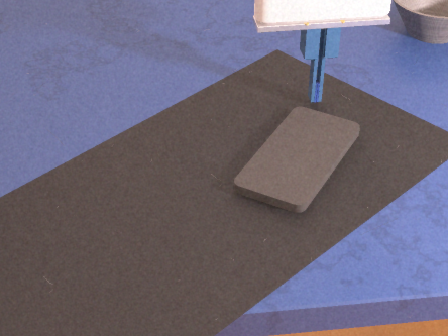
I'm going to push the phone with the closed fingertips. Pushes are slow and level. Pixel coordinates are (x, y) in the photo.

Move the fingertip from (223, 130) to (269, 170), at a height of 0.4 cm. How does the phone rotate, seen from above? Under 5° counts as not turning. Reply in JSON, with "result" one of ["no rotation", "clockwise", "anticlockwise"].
{"result": "anticlockwise"}
